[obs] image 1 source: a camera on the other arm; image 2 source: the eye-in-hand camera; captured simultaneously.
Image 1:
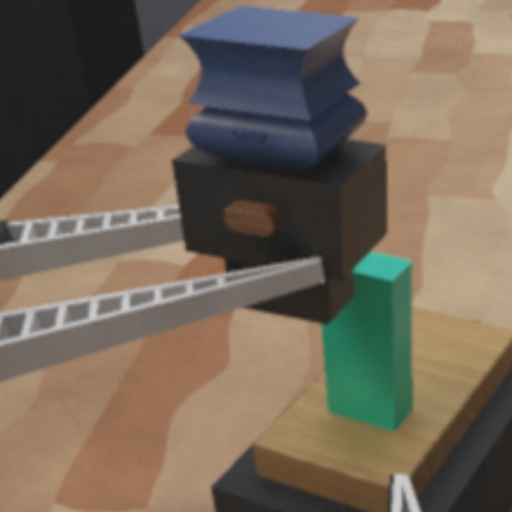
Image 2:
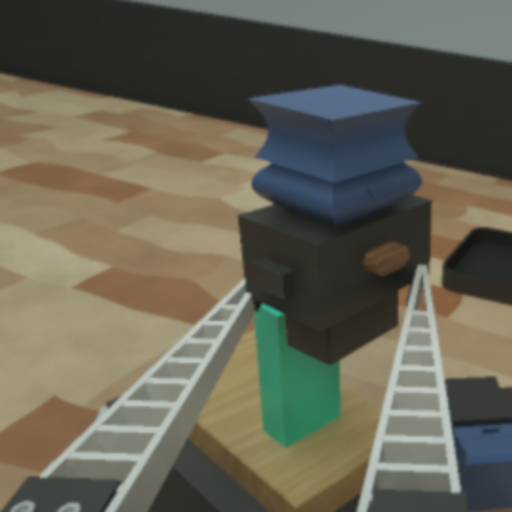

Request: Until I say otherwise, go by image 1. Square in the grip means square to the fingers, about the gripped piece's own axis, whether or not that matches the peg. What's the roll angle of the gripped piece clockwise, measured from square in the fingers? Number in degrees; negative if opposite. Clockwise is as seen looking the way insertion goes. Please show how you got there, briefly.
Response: Across its bottom, its midline runs from (243, 291) to (342, 310)
Square in the fingers, that would run from (237, 305) to (346, 295)
So it's rolled about 32° clockwise
Answer: 32

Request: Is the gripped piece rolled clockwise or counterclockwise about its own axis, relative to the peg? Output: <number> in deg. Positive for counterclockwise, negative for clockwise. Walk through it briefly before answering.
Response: Across its bottom, its midline runs from (243, 291) to (342, 310)
Matched to the peg, that would run from (246, 288) to (340, 312)
So it's rolled about 5° counterclockwise
Answer: 5

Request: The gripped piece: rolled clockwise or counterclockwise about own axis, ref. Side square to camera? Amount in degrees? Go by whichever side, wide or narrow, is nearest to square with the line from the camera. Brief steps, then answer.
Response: Across its bottom, its midline runs from (243, 291) to (342, 310)
Square to the camera, that would run from (237, 303) to (347, 297)
So it's rolled about 28° clockwise
Answer: Clockwise, 28 degrees

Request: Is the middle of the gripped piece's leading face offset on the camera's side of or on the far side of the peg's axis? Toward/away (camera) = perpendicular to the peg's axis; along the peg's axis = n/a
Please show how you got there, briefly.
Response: Image 1: bottom at (292, 300), peg at (364, 261)
Image 2: bottom at (344, 334), peg at (297, 296)
Let g be the gap along the axis, d the offset away from image 1's camera, and s the offset to the right in image 1
s ≈ -20.6 mm
In image 1 it looks -9.5 mm out along the axis: 0.88 g + 0.47 d + 0.02 s = -9.5
In image 2 it looks 13.0 mm across the axis (right is positive): -0.92 d + 0.39 s = 13.0
Solving: g = 1.9 mm, d = -22.9 mm
Answer: Camera's side

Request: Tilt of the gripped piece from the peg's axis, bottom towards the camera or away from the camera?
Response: Towards

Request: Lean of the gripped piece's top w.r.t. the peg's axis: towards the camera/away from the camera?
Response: Away
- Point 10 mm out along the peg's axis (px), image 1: (363, 229)
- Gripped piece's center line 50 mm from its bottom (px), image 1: (277, 109)
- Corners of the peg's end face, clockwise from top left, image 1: (316, 262), (338, 243), (412, 260), (392, 280)
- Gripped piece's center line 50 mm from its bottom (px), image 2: (339, 171)
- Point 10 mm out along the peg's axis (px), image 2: (296, 268)
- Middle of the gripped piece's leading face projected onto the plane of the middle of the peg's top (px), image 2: (344, 339)
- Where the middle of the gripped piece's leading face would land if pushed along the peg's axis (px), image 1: (292, 306)
